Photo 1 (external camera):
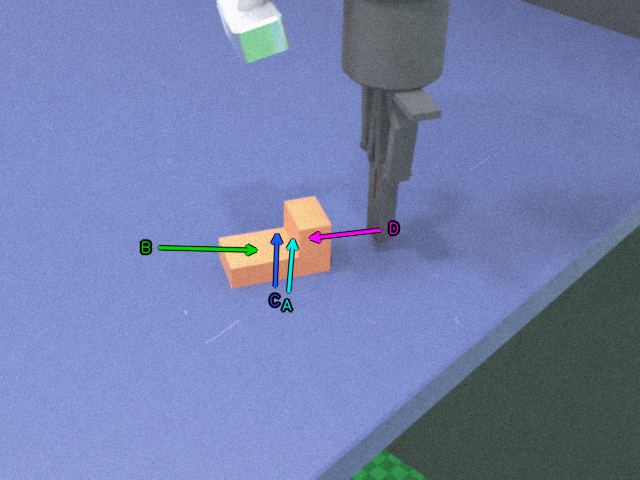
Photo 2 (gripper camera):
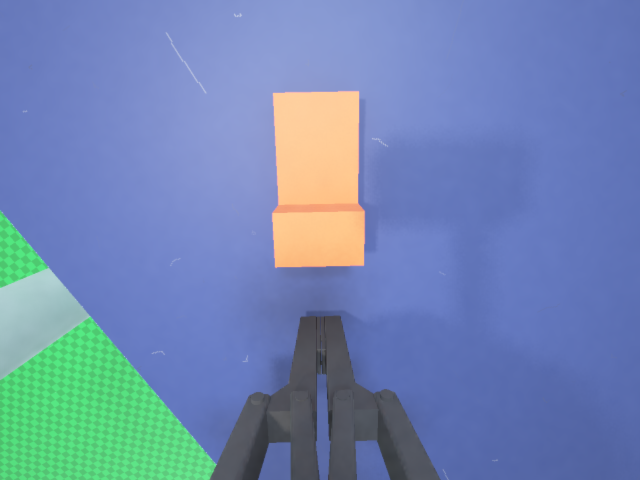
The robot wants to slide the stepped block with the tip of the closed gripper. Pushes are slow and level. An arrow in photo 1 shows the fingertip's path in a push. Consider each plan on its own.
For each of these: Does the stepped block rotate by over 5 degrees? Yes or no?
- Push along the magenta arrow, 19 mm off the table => No
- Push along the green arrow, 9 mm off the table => No
